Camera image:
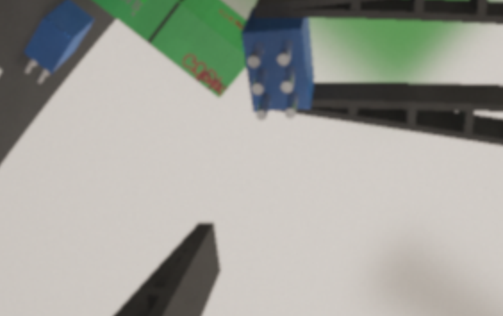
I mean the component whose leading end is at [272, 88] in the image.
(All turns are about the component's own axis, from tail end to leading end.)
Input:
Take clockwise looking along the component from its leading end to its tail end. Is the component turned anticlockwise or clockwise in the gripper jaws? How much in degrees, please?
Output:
anticlockwise, 4.8°
